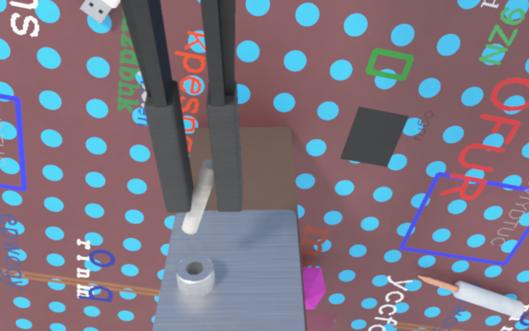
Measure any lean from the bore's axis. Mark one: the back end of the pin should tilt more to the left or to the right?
left

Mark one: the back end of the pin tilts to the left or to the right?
right

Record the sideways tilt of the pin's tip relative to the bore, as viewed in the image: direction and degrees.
Left, 19°
